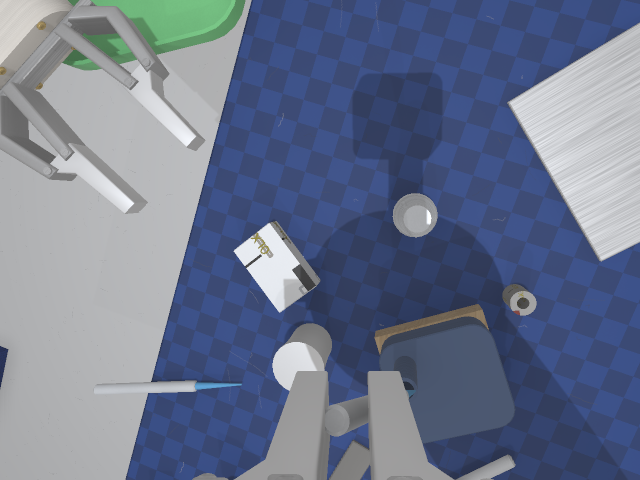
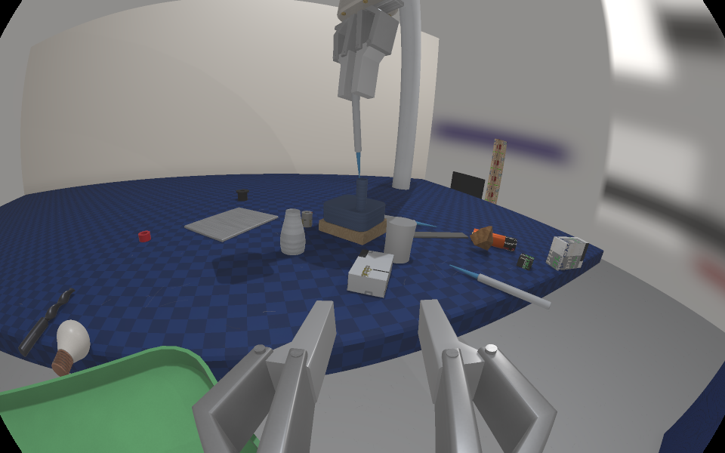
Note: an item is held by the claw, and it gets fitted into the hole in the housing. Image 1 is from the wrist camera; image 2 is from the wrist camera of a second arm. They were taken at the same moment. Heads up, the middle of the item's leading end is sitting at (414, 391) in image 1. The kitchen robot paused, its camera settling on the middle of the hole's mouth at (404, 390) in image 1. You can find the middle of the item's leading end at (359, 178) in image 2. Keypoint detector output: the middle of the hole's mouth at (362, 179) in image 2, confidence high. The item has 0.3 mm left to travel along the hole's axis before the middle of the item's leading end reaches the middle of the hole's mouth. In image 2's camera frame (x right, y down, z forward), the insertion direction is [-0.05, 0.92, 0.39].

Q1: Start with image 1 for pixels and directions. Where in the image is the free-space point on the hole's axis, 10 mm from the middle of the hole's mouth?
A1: (404, 398)
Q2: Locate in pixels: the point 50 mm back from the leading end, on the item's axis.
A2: (391, 399)
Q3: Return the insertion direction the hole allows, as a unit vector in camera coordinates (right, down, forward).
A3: [0.19, -0.03, 0.98]
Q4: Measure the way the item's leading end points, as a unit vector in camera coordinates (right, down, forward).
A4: [0.37, 0.25, 0.90]
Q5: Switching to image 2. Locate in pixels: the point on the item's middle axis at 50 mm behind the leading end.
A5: (357, 137)
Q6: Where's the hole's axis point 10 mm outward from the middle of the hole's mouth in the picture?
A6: (362, 170)
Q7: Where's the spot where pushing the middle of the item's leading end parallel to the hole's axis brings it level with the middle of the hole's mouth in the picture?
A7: (359, 178)
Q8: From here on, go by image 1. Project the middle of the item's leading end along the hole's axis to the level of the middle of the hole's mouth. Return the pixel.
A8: (414, 390)
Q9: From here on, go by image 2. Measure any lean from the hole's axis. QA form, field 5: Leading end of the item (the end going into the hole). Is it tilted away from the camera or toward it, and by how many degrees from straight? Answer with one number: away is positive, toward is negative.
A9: 19°
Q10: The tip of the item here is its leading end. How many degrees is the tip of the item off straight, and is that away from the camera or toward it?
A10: 19°, away from the camera
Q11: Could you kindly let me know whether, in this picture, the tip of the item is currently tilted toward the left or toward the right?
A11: The tip is tilted toward the right.
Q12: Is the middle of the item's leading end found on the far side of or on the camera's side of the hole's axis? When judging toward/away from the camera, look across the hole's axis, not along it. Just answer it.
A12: Far side
